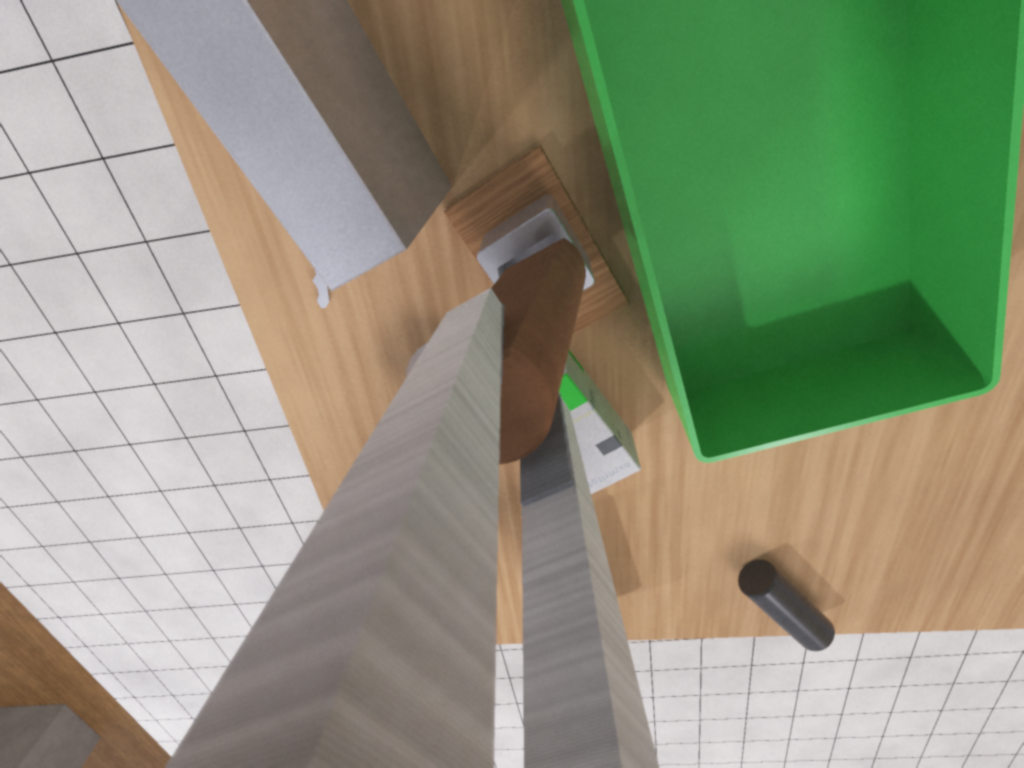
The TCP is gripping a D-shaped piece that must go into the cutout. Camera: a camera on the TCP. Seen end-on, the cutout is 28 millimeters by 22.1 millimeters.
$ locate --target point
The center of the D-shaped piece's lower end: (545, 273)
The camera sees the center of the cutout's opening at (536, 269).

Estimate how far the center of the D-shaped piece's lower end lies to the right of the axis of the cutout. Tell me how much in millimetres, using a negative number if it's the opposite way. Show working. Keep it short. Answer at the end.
Tip at (545, 273), cutout at (536, 269)
Gap along the axis ≈ 10.0 mm
Pushed straight in, it lands at (545, 263)
Its miss has a component of 9.4 px to the right
Scale that way ≈ 2.76 px/mm
Offset = 9.4 / 2.76 = 3.4 mm
=> 3.4
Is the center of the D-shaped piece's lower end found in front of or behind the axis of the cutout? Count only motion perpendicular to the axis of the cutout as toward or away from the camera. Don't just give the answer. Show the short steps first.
Tip at (545, 273), cutout at (536, 269)
Gap along the axis ≈ 10.0 mm
Pushed straight in, it lands at (545, 263)
Its miss has a component of 5.5 px toward the viewer
Scale that way ≈ 2.68 px/mm
Offset = 5.5 / 2.68 = 2.1 mm
=> in front
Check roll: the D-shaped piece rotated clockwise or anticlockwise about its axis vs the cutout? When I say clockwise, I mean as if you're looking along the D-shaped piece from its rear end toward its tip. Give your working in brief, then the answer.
Across its tip, its midline runs from (532, 248) to (558, 297)
Matched to the cutout, that would run from (531, 248) to (559, 296)
So it's rolled about 2° clockwise
=> clockwise
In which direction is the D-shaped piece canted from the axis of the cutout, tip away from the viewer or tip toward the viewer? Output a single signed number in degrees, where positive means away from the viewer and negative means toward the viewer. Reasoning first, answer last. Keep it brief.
Tip at (545, 273)
50 mm back along its center line: (520, 324)
If it were straight, that would be at (547, 336)
The difference has a component of 11.3 px toward the viewer
At about 3.46 px/mm, that's 11.3 / 3.46 = 3.3 mm
Its rear end leans asin(3.3 / 50) = 4° that way, so its tip points away from the viewer
=> 4
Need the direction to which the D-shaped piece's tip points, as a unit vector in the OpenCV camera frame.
[0.19, -0.45, 0.87]
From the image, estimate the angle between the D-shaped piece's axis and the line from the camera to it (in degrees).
17
